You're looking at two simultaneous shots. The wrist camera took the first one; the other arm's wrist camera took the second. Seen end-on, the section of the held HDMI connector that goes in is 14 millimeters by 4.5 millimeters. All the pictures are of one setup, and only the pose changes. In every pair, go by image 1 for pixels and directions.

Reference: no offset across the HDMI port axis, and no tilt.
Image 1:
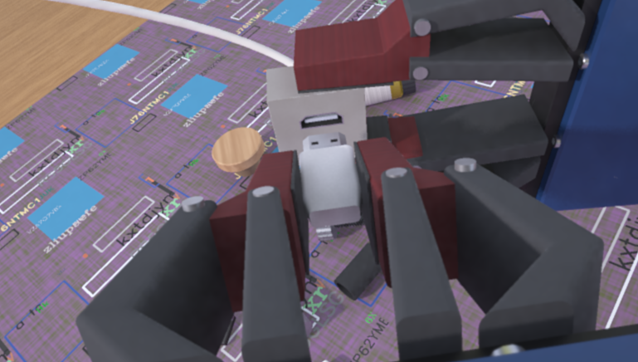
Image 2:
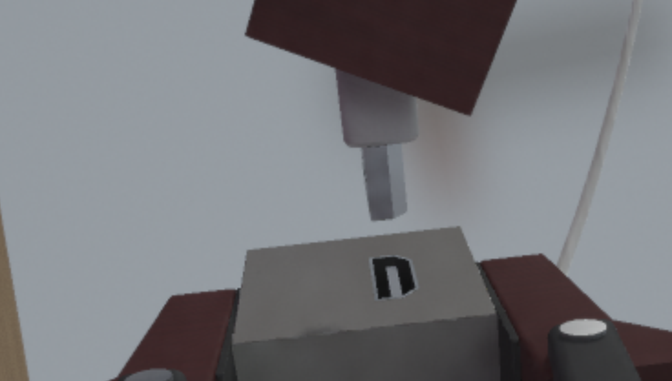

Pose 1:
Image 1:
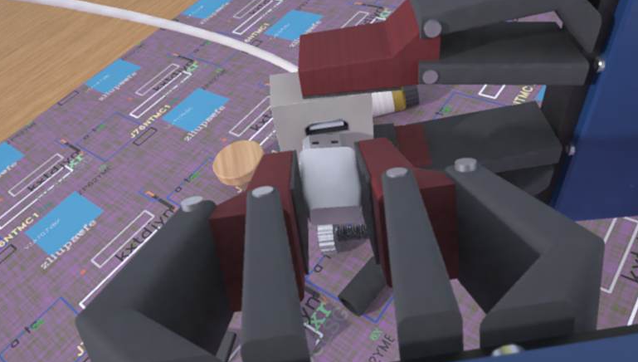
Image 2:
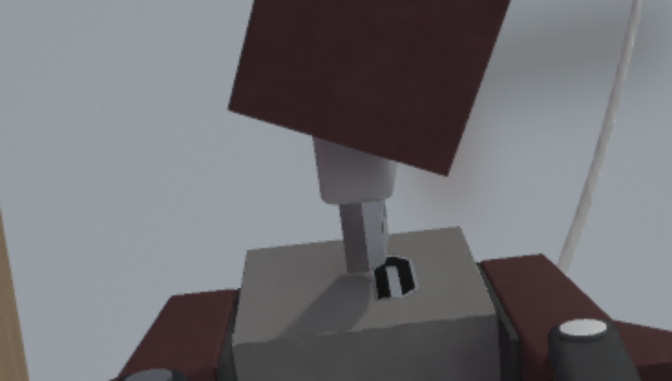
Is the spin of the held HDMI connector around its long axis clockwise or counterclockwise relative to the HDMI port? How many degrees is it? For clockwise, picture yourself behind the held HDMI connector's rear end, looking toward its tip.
7° clockwise
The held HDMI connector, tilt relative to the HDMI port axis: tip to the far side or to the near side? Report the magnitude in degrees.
0°
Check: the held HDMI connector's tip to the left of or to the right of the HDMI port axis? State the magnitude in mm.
2 mm left
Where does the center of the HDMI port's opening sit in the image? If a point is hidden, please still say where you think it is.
[326, 127]

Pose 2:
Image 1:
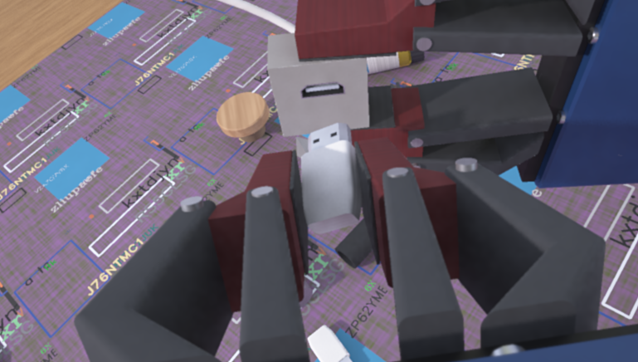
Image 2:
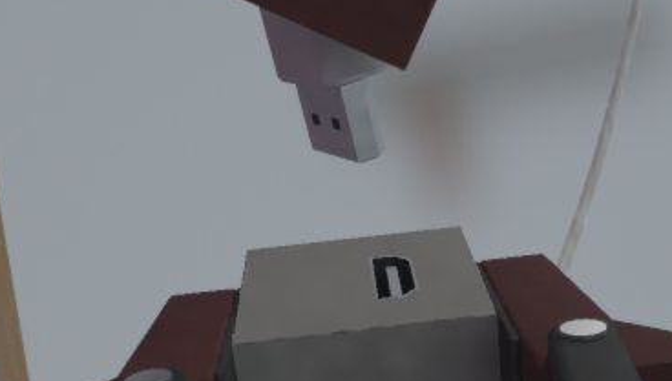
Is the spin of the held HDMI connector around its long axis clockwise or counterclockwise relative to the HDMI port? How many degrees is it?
23° counterclockwise
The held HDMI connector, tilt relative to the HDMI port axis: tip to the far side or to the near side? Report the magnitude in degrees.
7° to the near side
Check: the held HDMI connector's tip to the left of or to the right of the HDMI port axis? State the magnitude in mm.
0 mm
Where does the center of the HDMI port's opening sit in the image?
[322, 89]
